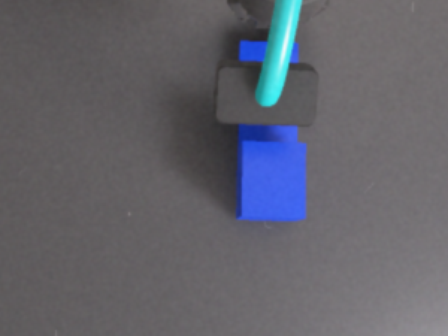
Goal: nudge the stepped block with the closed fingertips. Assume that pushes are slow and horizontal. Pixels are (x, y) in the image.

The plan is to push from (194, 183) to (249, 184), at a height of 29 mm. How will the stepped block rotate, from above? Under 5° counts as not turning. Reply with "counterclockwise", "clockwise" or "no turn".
counterclockwise
